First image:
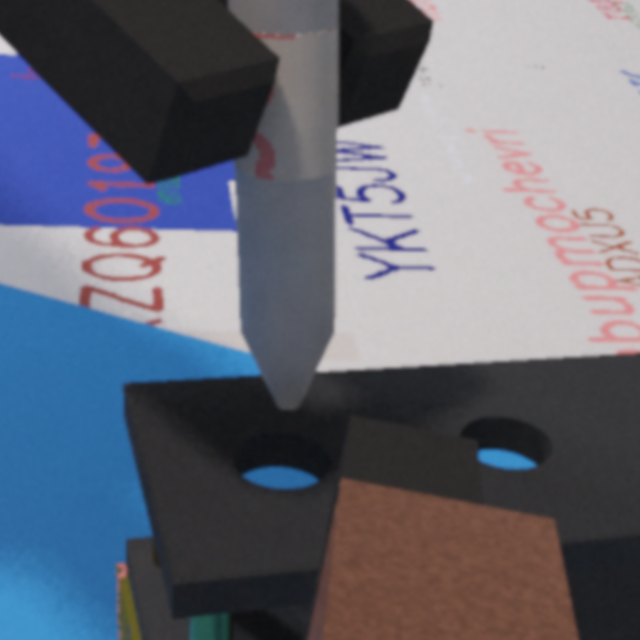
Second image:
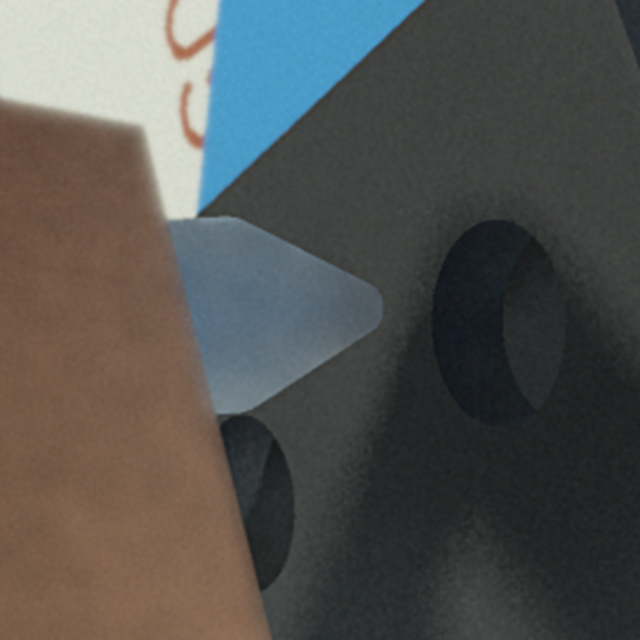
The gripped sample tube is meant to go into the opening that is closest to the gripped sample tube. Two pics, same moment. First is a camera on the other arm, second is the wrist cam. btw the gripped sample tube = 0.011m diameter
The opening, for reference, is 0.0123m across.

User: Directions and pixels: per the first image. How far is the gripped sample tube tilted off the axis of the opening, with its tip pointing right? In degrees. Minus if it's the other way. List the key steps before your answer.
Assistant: Tip at (288, 404)
30 mm back along its center line: (285, 156)
If it were straight, that would be at (305, 163)
The difference has a component of 20.3 px left
At about 9.47 px/mm, that's 20.3 / 9.47 = 2.1 mm
Its back end leans asin(2.1 / 30) = 4° that way, so its tip points right
So: 4
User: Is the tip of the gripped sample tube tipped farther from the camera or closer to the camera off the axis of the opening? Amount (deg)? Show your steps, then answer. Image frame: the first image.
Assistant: Tip at (288, 404)
30 mm back along its center line: (285, 156)
If it were straight, that would be at (305, 163)
The difference has a component of 5.9 px farther from the camera
At about 3.54 px/mm, that's 5.9 / 3.54 = 1.7 mm
Its back end leans asin(1.7 / 30) = 3° that way, so its tip points closer to the camera
So: 3 deg closer
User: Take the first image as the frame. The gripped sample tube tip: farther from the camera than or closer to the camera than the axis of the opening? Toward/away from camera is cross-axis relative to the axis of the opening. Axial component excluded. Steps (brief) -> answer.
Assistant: The first image: tip at (288, 404), opening at (281, 459)
The second image: tip at (367, 307), opening at (495, 323)
Let g be the gap along the axis, d the offset away from the first image's camera, and s the offset to the right in the first image
s ≈ 0.4 mm
In the first image it looks 6.6 mm out along the axis: 0.83 g + 0.56 d = 6.6
In the second image it looks -0.9 mm across the axis (down is positive): 0.99 d + 0.17 s = -0.9
Solving: g = 8.6 mm, d = -1.0 mm
So: Closer
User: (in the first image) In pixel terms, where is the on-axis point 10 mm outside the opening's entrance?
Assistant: (286, 390)
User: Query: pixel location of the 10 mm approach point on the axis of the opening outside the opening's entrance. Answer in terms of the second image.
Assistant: (353, 323)
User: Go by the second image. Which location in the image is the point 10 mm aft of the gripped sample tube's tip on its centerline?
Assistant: (227, 314)
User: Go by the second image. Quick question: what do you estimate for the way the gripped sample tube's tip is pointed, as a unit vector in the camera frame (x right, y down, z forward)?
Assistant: [0.89, -0.02, 0.46]
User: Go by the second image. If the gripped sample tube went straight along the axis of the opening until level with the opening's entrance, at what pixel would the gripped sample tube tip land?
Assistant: (489, 307)
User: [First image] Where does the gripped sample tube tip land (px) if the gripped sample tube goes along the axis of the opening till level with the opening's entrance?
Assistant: (284, 464)
